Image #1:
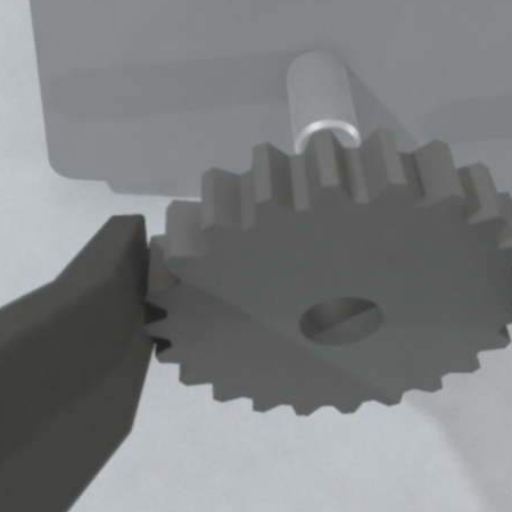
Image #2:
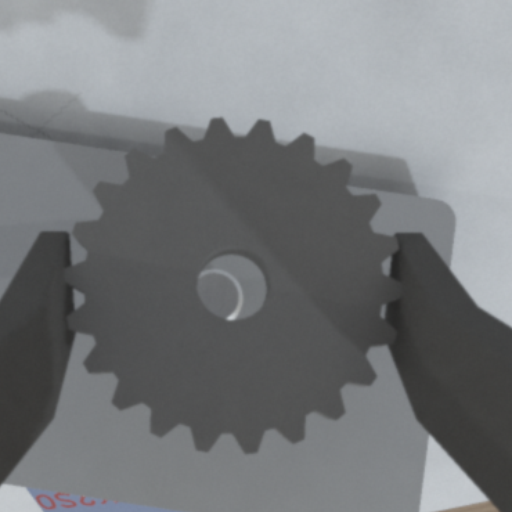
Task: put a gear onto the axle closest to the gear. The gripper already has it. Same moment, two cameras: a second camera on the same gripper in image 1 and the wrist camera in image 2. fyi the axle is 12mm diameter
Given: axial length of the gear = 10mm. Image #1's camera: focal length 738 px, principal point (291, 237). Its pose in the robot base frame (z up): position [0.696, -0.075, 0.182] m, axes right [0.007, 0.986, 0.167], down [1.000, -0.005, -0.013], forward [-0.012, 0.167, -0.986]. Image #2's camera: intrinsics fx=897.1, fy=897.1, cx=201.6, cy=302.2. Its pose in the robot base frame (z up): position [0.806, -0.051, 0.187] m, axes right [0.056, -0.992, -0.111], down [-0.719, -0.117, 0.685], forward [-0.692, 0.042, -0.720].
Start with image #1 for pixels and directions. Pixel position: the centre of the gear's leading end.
(333, 269)
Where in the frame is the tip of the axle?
(328, 148)
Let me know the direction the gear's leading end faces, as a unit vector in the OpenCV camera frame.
[-0.08, -0.75, 0.66]
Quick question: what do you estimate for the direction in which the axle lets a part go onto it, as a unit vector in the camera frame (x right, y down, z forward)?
[-0.08, -0.75, 0.66]
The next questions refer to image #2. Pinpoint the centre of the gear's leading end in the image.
(231, 289)
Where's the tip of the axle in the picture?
(214, 297)
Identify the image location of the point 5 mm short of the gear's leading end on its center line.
(232, 285)
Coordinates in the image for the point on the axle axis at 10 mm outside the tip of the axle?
(215, 292)
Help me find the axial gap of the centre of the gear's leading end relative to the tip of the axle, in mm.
28.9 mm
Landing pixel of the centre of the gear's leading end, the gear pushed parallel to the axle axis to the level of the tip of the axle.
(226, 304)
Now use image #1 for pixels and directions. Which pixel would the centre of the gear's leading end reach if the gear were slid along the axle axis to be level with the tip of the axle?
(314, 142)
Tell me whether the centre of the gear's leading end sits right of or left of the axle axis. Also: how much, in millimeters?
left, 2.2 mm
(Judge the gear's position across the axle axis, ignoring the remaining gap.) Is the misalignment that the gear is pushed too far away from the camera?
No
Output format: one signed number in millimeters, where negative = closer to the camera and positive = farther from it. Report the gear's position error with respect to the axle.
-1.9
